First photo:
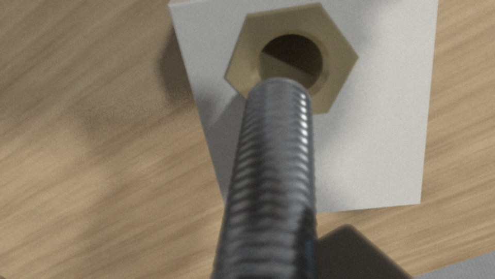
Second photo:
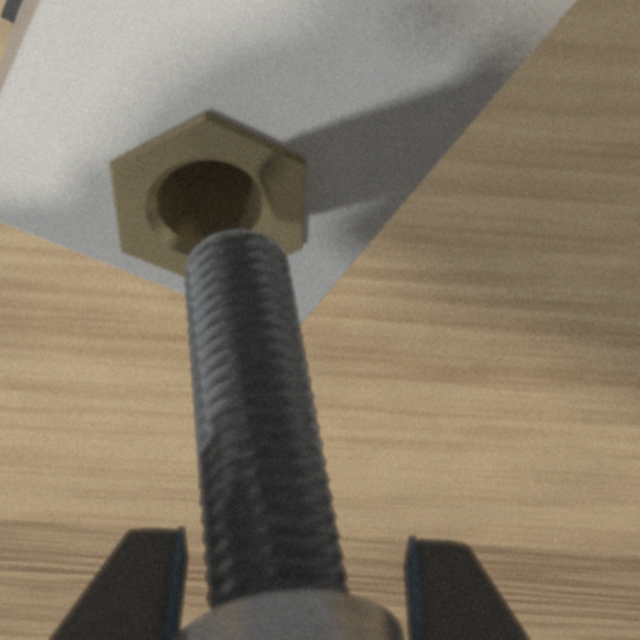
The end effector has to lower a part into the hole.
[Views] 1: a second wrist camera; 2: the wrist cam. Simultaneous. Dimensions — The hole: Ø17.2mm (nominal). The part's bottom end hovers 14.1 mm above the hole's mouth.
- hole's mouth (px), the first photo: (290, 68)
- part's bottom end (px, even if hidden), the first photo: (278, 105)
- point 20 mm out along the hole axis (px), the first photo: (294, 107)
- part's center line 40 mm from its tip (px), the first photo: (267, 243)
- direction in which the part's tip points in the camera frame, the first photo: [0.11, -0.61, 0.78]
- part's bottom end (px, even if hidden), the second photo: (236, 267)
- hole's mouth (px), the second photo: (209, 210)
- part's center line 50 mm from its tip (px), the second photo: (274, 563)
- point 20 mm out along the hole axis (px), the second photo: (207, 296)
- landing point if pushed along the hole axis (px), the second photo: (236, 209)
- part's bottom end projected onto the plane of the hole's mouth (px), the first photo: (277, 78)

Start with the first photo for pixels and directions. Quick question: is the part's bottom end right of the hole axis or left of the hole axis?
left

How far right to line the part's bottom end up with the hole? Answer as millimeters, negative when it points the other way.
3.4

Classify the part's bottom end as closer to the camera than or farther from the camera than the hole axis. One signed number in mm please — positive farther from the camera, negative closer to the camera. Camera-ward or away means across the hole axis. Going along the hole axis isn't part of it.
2.5

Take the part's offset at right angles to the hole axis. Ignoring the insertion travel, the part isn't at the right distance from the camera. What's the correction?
Bring it closer to the camera.

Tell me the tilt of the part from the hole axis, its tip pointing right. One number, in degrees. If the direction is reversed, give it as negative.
4

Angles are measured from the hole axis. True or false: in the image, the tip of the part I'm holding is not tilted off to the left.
True

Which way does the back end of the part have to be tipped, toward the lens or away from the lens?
Toward the lens
